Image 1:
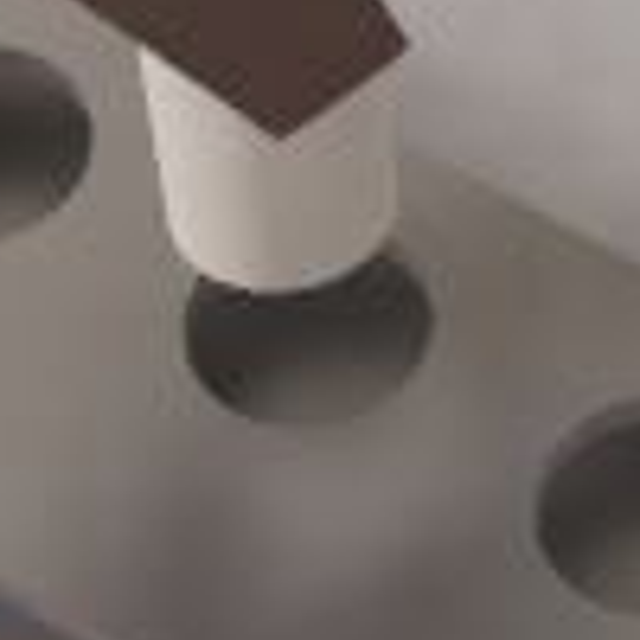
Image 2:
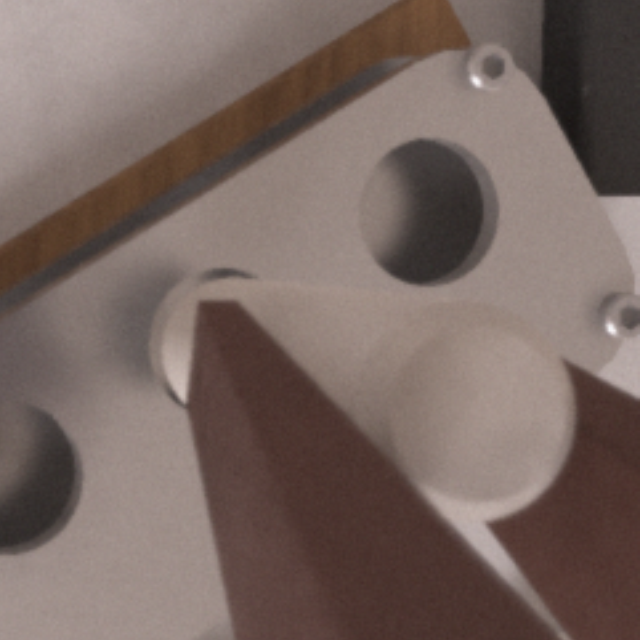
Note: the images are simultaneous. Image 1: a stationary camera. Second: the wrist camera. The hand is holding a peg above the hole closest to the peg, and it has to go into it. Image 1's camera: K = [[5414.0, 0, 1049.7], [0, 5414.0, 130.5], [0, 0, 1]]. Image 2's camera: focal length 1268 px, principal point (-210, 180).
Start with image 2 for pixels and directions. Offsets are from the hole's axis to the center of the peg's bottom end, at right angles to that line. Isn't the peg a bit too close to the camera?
Yes
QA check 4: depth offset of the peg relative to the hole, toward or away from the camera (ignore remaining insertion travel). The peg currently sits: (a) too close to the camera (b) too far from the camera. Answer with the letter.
a
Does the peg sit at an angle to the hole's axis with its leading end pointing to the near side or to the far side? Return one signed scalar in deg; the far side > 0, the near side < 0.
6.8
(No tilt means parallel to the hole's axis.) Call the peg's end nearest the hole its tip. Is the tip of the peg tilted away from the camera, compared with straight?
Yes
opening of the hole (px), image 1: (308, 320)
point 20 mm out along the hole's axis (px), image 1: (280, 182)
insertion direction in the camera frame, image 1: [0.00, 0.57, 0.82]
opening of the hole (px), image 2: (222, 343)
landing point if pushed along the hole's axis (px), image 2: (197, 338)
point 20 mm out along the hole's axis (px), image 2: (296, 368)
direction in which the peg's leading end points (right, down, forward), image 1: [-0.01, 0.67, 0.75]
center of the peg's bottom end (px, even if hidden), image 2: (229, 349)
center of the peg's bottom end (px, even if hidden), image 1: (285, 220)
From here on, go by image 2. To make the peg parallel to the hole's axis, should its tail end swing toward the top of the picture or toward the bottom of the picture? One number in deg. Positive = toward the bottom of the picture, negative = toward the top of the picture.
1.4
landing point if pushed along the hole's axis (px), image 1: (299, 286)
